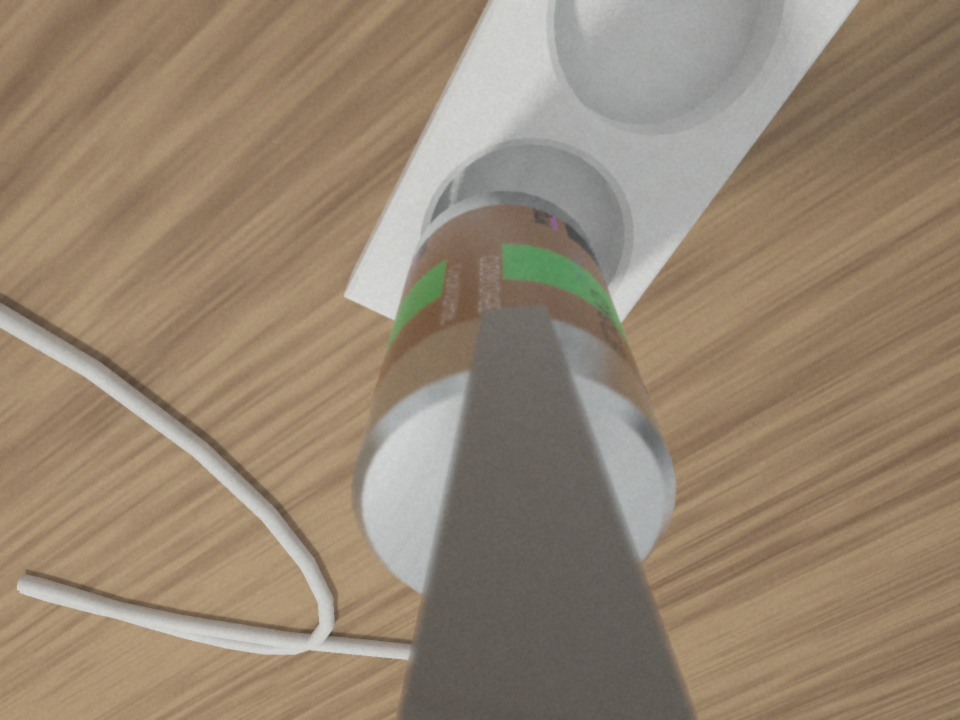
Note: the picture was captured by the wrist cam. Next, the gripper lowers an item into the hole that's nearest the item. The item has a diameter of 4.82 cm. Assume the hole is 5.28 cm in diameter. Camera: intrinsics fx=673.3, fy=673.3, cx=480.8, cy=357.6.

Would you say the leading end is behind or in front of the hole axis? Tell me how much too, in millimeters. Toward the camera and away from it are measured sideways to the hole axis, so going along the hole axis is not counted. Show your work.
Leading end at (503, 281), hole at (527, 247)
Gap along the axis ≈ 8.8 mm
Pushed straight in, it lands at (501, 267)
Its miss has a component of 14.1 px away from the viewer
Scale that way ≈ 3.49 px/mm
Offset = 14.1 / 3.49 = 4.0 mm
So: behind, 4.0 mm

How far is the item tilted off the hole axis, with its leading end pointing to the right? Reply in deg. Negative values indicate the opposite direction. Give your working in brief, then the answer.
Leading end at (503, 281)
10 mm back along its center line: (503, 297)
If it were straight, that would be at (505, 297)
The difference has a component of 1.8 px to the left
At about 4.08 px/mm, that's 1.8 / 4.08 = 0.4 mm
Its back end leans asin(0.4 / 10) = 2° that way, so its leading end points to the right
So: 2

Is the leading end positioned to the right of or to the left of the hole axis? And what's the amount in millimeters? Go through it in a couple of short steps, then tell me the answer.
Leading end at (503, 281), hole at (527, 247)
Gap along the axis ≈ 8.8 mm
Pushed straight in, it lands at (501, 267)
Its miss has a component of 29.4 px to the left
Scale that way ≈ 3.75 px/mm
Offset = 29.4 / 3.75 = 7.8 mm
So: left, 7.8 mm
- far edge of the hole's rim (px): (543, 333)
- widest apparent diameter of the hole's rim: 200 px
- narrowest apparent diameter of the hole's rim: 186 px
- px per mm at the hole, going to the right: 3.8
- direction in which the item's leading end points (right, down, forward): [0.01, -0.50, 0.87]
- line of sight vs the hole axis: 22°
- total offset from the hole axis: 8.8 mm
